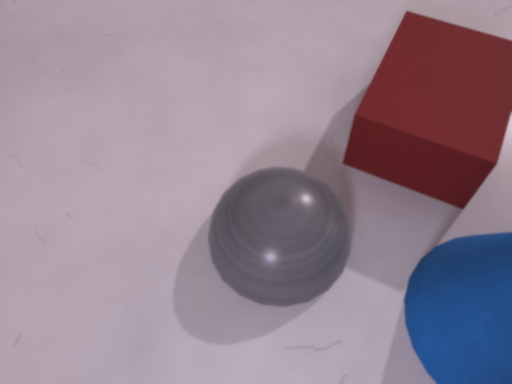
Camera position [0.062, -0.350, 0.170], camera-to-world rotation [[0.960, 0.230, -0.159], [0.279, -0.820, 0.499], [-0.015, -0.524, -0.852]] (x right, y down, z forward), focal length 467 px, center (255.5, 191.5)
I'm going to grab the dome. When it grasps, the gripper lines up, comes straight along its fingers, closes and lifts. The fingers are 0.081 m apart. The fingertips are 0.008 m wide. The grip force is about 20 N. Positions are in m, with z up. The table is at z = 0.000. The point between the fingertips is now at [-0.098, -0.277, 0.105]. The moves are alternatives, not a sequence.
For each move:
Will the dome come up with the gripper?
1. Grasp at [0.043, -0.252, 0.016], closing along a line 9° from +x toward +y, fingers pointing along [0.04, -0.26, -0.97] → No
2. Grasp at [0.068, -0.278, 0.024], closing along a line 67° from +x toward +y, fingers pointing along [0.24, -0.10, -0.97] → No
